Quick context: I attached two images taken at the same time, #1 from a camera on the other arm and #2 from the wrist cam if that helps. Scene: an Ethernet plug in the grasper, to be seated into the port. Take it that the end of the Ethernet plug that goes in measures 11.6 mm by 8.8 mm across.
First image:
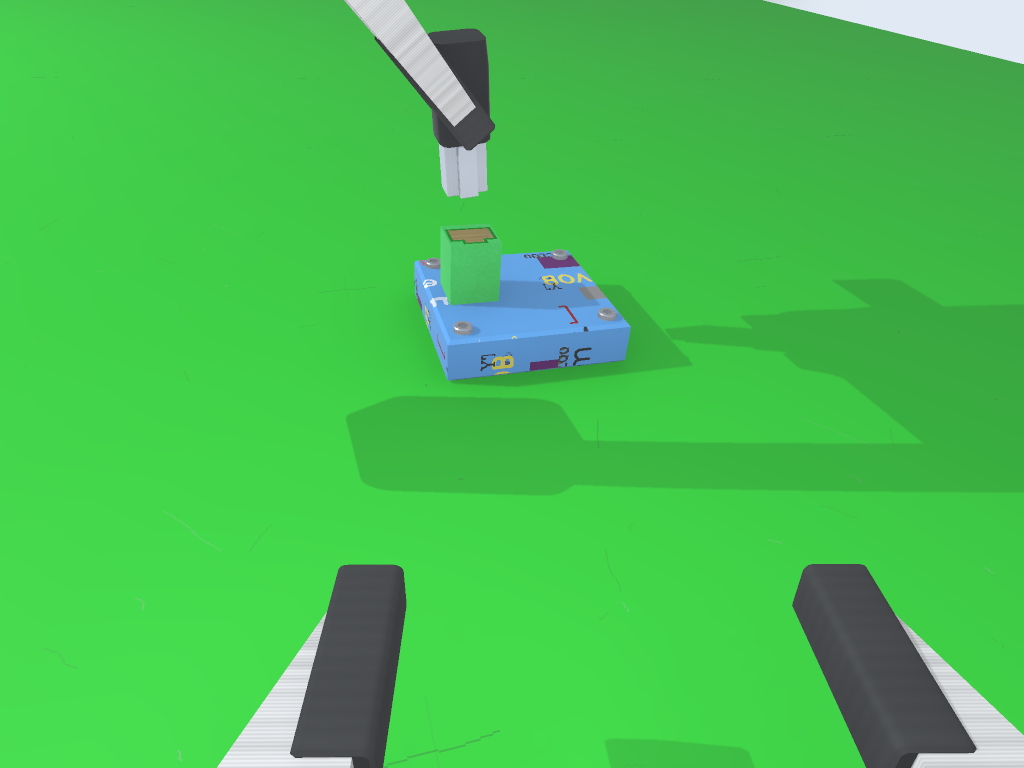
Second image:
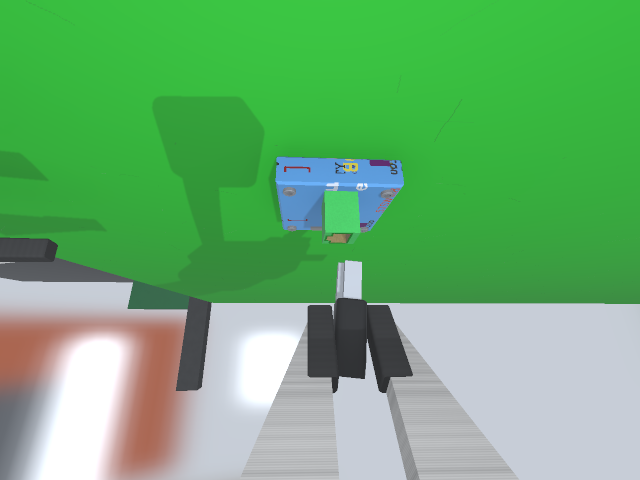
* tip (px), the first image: (464, 189)
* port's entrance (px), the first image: (470, 234)
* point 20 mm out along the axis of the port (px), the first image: (472, 165)
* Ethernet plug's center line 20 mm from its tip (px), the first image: (460, 119)
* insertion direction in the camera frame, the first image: [-0.06, 0.82, 0.57]
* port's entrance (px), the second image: (340, 238)
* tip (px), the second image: (351, 265)
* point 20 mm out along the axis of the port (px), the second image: (341, 285)
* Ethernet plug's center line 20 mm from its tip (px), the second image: (349, 315)
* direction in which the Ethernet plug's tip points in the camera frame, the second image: [0.10, -0.90, 0.42]
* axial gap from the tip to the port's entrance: 12.0 mm
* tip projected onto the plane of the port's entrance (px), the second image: (350, 237)
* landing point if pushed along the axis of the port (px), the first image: (463, 229)

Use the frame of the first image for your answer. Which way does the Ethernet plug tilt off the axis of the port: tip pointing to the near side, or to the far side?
far side

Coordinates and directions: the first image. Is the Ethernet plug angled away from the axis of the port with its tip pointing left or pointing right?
right

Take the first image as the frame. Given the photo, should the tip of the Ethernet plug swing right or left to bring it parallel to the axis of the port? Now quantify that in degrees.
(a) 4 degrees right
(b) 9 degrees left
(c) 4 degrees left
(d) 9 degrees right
c

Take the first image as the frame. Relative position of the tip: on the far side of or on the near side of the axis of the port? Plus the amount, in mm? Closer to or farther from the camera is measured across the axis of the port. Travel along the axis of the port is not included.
3.6 mm to the far side

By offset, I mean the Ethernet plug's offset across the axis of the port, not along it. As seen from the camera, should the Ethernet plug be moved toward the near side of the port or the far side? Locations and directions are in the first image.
near
